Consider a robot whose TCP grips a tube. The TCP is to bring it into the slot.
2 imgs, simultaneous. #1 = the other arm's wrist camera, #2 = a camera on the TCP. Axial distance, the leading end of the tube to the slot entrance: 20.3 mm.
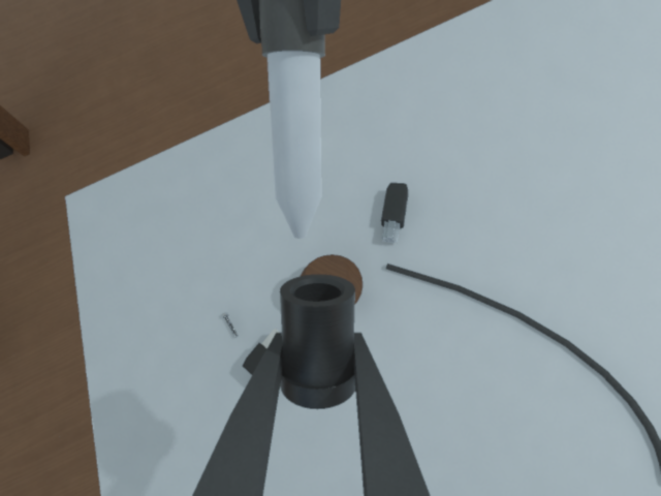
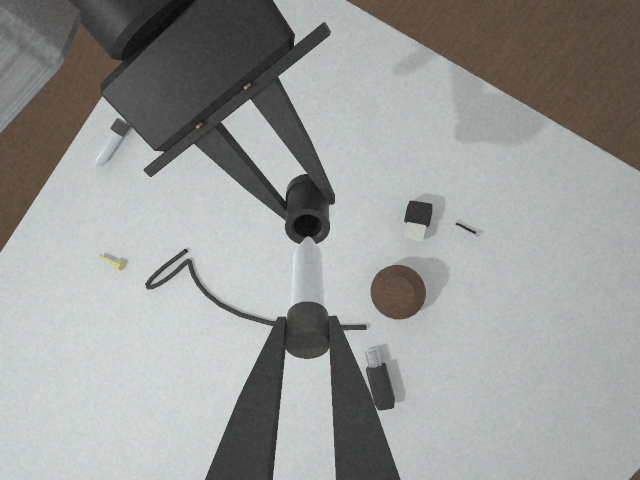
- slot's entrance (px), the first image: [317, 288]
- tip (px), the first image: [299, 236]
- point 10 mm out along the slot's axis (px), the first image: [317, 261]
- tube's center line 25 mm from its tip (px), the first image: [296, 153]
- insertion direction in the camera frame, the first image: [0.00, 0.95, 0.33]
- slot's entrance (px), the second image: [307, 227]
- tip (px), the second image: [308, 239]
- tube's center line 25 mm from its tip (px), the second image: [308, 272]
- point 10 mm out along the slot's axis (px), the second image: [307, 238]
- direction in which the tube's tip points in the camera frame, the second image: [-0.02, -0.61, 0.79]
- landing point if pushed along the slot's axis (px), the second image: [308, 216]
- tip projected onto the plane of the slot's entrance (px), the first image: [301, 296]
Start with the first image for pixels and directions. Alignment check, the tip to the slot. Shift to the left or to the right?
right
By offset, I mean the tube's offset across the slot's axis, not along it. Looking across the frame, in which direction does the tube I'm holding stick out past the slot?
To the left.
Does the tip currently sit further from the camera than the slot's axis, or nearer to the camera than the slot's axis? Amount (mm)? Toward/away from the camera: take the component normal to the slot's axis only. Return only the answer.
nearer, 5.4 mm
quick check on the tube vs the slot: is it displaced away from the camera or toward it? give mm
toward the camera, 5.4 mm
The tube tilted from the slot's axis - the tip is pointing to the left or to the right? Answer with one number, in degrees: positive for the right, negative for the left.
0
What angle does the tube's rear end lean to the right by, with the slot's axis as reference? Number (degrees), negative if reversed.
0
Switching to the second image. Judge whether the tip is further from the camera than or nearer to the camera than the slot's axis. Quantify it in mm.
nearer, 7.6 mm
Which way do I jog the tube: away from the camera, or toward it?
away
